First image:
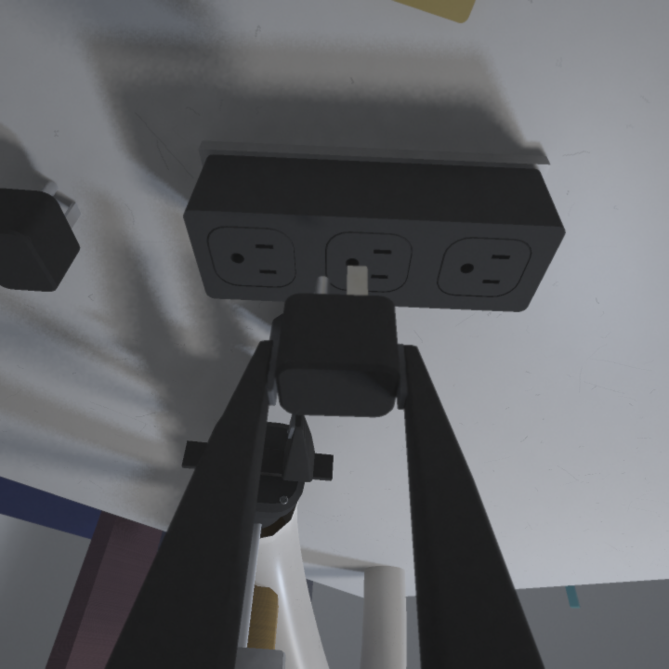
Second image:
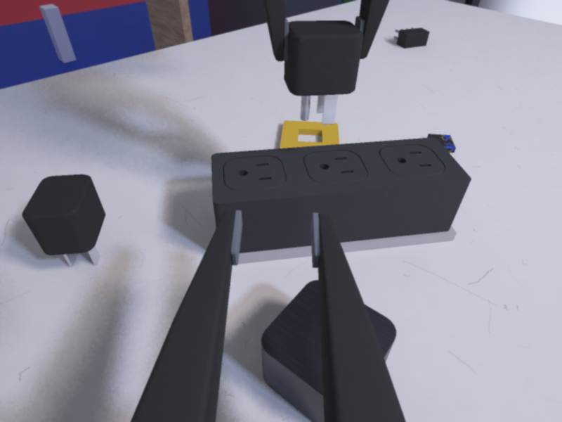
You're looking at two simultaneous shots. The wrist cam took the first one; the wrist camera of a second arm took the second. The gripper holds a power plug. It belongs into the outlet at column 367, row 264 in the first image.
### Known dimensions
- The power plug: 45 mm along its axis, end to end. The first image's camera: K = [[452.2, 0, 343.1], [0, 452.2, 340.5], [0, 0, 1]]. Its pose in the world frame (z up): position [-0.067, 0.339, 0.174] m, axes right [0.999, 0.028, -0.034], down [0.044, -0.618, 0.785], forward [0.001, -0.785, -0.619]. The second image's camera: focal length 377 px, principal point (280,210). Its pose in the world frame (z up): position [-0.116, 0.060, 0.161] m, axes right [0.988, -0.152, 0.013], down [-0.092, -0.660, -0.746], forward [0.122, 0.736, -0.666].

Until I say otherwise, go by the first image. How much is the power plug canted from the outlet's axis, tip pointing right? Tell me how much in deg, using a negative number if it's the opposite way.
-0.9
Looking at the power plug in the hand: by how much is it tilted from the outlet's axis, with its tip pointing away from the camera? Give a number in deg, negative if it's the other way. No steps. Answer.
1.3
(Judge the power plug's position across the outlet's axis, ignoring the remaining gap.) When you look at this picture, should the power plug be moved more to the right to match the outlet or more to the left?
right
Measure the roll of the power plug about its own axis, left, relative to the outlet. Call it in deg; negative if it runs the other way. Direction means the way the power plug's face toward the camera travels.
0.0
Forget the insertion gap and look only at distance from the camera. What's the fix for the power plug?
Move it away from the camera.
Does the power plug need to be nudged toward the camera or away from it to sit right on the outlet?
Away from it
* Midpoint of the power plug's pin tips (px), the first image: (340,281)
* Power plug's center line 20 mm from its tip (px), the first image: (339,326)
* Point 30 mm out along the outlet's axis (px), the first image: (367,323)
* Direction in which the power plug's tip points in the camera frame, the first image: [0.02, -0.77, 0.64]
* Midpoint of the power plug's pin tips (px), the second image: (315,118)
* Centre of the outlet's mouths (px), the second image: (334,165)
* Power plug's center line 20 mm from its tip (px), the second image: (318,81)
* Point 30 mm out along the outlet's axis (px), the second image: (341,115)
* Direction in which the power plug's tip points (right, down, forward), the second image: [-0.02, 0.76, 0.65]
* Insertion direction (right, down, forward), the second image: [-0.01, 0.75, 0.67]
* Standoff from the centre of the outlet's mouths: 22 mm
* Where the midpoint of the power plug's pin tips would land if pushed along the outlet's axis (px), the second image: (312,154)
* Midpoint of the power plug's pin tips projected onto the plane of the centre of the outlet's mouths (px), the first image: (343,237)
